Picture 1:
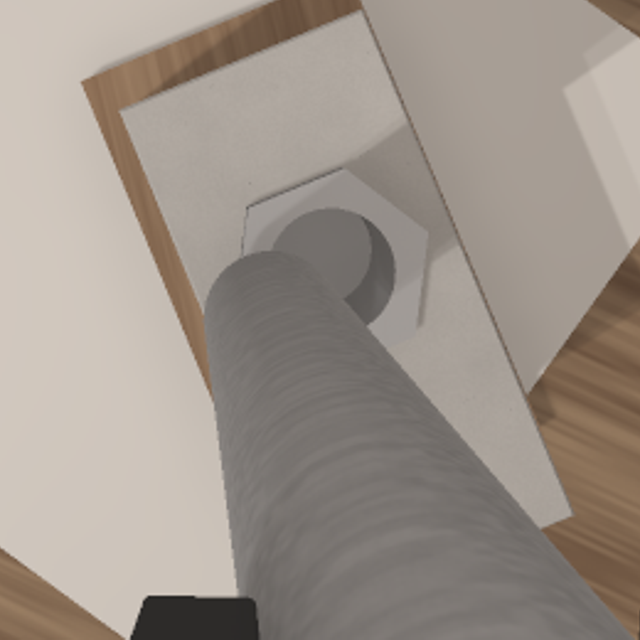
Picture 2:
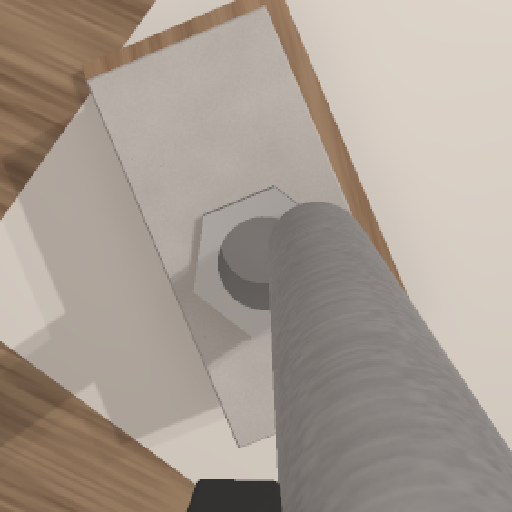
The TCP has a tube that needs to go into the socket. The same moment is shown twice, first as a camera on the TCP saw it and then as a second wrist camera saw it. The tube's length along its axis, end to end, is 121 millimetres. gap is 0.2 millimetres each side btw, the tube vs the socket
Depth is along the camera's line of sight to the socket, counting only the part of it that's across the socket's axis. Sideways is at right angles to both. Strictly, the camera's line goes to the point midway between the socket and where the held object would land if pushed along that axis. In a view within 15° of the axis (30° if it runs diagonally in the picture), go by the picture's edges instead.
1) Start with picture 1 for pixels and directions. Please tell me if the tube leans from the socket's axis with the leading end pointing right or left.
left
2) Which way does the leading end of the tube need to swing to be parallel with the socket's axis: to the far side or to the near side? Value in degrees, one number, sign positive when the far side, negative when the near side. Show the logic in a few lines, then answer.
Leading end at [271, 318]
50 mm back along its center line: [314, 416]
If it were straight, that would be at [306, 425]
The difference has a component of 4.5 px to the near side
At about 6.75 px/mm, that's 4.5 / 6.75 = 0.7 mm
Its back end leans asin(0.7 / 50) = 1° that way, so its leading end points to the far side
Answer: -1
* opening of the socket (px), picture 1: [331, 272]
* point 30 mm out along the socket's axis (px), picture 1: [360, 312]
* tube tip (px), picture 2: [317, 250]
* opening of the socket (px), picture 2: [264, 263]
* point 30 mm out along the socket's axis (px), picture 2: [268, 300]
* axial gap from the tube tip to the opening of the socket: 10.9 mm
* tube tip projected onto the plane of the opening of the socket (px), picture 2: [312, 240]
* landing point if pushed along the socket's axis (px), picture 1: [266, 304]
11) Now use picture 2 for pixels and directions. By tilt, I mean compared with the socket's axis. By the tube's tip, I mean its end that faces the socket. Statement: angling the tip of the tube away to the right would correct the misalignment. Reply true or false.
false
